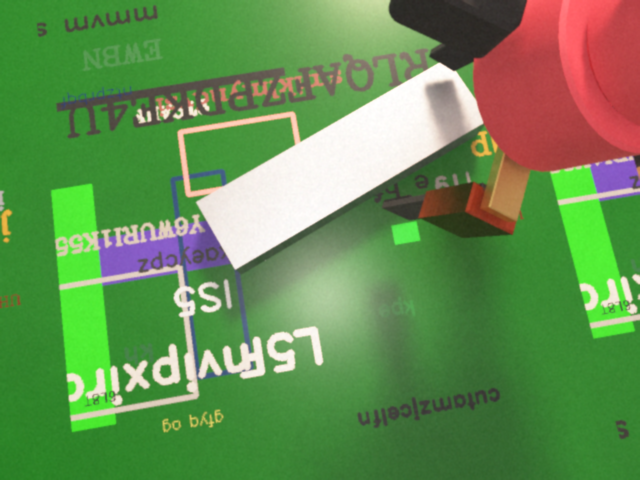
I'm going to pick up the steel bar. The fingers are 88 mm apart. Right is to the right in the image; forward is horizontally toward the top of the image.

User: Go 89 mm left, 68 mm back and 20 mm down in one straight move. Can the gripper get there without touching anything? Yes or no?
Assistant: No
